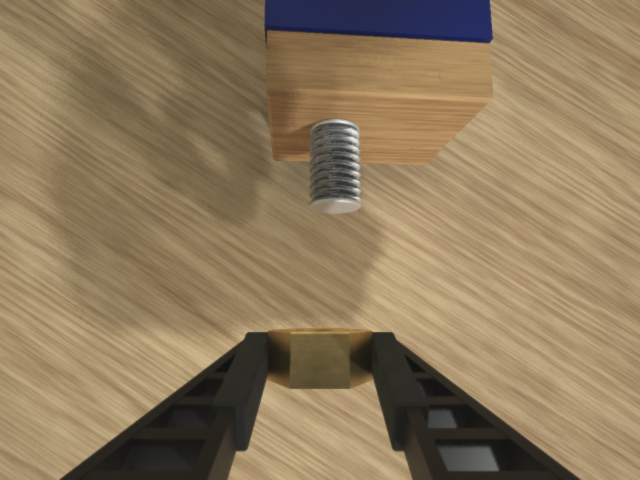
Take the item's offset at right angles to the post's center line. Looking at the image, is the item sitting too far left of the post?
Yes

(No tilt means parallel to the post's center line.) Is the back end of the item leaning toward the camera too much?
Yes

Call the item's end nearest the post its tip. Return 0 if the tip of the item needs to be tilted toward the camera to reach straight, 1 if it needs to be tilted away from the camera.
0

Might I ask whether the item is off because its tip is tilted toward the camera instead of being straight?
No
